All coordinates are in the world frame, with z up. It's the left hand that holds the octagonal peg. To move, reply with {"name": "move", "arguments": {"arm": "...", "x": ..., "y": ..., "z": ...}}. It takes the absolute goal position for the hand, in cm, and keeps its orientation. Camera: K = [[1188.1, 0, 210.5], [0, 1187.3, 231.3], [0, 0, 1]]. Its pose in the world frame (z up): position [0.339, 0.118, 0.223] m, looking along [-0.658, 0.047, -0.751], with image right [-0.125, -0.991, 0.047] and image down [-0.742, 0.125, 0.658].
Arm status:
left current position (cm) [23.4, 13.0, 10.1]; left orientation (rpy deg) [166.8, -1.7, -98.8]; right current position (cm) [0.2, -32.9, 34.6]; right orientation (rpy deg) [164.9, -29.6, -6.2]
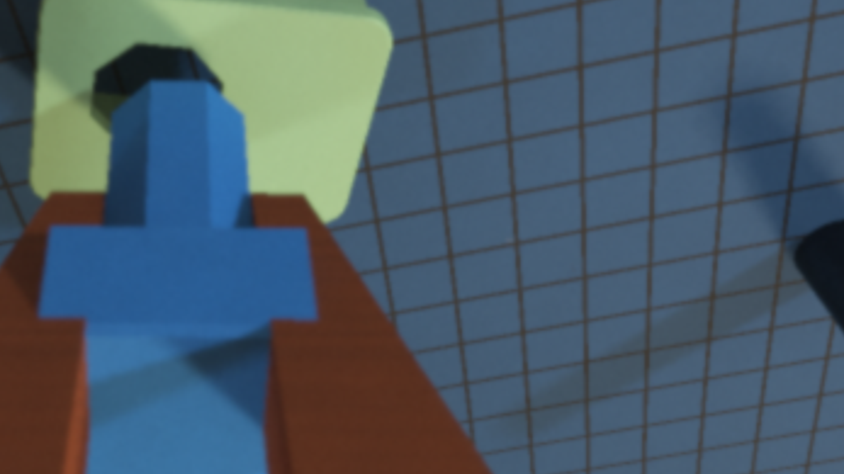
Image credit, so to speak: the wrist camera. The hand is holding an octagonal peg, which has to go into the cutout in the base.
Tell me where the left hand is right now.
[23.4, 13.0, 10.1]
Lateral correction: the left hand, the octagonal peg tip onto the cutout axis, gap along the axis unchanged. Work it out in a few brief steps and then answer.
Now at [23.4, 13.0, 10.1]
Move by [0.2, 0.3, 0.0]
x: 23.4 + 0.2 = 23.6
y: 13.0 + 0.3 = 13.3
z: 10.1 + 0.0 = 10.1
=> {"name": "move", "arguments": {"arm": "left", "x": 23.6, "y": 13.3, "z": 10.1}}
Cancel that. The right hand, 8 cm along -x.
{"name": "move", "arguments": {"arm": "right", "x": -7.8, "y": -32.9, "z": 34.6}}
